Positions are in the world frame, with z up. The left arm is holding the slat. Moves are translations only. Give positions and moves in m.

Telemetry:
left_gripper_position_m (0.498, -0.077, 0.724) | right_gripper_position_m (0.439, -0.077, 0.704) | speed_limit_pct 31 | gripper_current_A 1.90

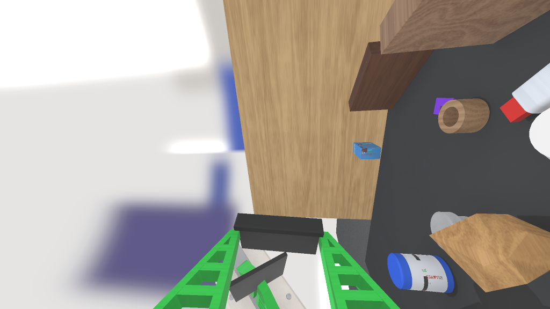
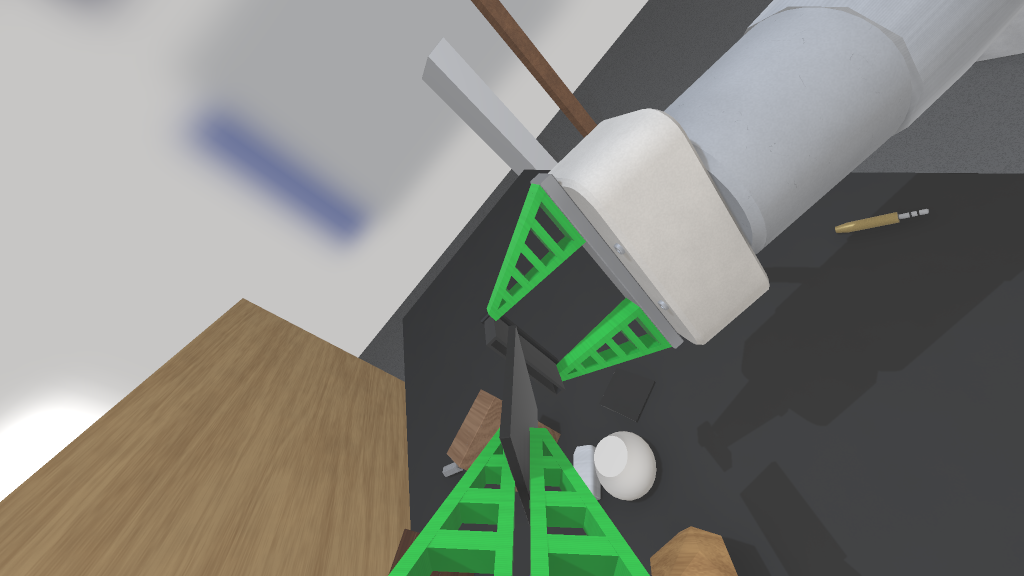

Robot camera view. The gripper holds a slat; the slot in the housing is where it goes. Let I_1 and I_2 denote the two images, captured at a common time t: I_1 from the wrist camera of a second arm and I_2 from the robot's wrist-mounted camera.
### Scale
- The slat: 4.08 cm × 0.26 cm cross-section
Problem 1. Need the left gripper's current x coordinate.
0.498 m
